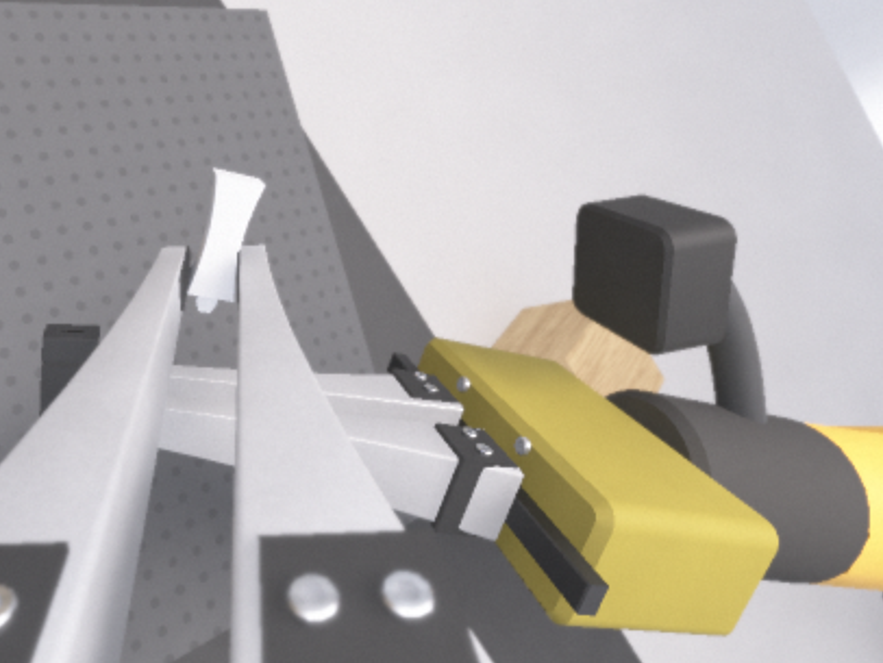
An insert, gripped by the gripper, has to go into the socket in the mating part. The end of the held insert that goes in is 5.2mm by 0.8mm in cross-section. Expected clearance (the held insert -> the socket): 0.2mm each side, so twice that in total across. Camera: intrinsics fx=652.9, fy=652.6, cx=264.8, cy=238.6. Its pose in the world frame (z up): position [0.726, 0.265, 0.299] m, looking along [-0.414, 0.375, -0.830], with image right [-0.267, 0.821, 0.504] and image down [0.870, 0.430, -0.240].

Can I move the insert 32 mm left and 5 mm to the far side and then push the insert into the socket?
Not yet. Swing the insert's tail end 8° left, pivoting on its leading end. Then make that move, and guide it straight in.

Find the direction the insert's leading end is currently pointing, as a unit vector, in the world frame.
[0.79, 0.28, -0.55]

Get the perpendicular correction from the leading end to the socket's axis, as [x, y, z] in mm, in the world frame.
[5.6, -28.1, -14.3]

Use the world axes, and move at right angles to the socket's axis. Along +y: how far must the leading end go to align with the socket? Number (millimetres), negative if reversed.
-28

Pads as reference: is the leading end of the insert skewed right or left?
Left

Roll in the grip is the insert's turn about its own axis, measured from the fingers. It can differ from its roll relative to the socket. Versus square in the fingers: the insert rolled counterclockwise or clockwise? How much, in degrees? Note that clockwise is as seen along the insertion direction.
Unclear from this view: somewhere between 15° clockwise and 34° counterclockwise. A closer look or another angle would help.
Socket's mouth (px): [72, 331]

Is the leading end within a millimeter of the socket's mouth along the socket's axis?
No
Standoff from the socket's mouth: 9 mm
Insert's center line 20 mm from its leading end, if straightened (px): [211, 234]
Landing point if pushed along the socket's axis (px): [200, 345]
